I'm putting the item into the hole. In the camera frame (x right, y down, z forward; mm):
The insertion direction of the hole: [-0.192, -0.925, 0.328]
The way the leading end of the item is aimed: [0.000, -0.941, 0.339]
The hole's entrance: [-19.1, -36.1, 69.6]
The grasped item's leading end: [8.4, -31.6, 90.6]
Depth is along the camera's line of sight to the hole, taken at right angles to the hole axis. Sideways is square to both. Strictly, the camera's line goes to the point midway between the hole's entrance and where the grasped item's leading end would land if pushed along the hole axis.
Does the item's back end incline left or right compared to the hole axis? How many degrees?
11° left
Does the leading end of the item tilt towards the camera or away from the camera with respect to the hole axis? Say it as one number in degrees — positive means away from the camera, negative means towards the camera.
1
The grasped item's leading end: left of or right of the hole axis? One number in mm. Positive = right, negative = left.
25
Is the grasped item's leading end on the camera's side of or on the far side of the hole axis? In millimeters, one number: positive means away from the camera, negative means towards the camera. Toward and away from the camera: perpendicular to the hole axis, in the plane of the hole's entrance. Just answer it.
24
